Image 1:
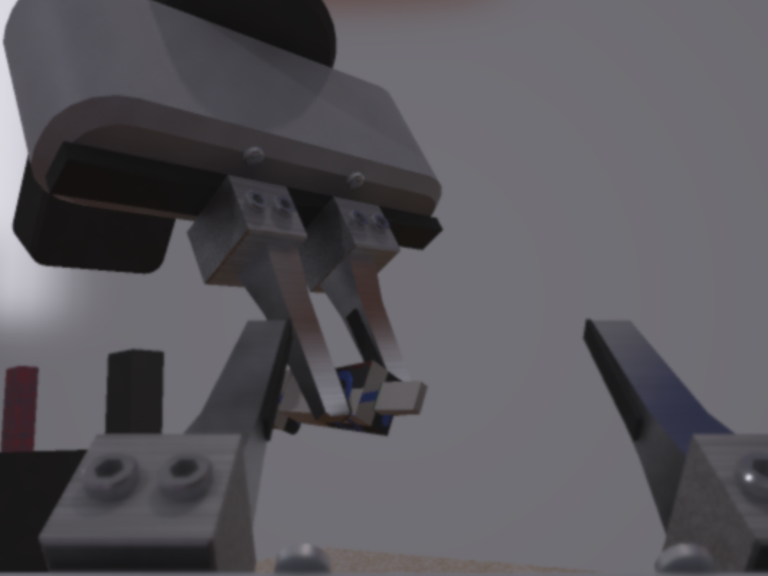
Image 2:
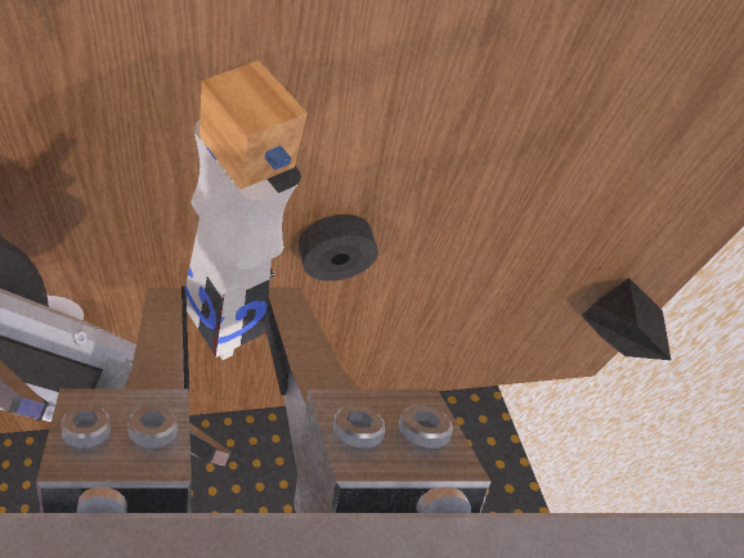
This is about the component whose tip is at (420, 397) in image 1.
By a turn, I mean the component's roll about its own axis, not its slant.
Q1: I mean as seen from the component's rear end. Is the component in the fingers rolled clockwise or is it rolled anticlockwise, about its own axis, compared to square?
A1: anticlockwise
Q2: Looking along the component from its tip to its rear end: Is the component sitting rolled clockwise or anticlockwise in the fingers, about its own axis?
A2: clockwise
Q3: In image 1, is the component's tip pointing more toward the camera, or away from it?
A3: toward
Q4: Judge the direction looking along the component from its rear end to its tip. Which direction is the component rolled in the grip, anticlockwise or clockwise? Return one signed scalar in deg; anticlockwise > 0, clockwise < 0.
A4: 28
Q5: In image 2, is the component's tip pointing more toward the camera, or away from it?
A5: away
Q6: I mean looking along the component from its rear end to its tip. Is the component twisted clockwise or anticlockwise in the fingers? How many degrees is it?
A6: 28° anticlockwise
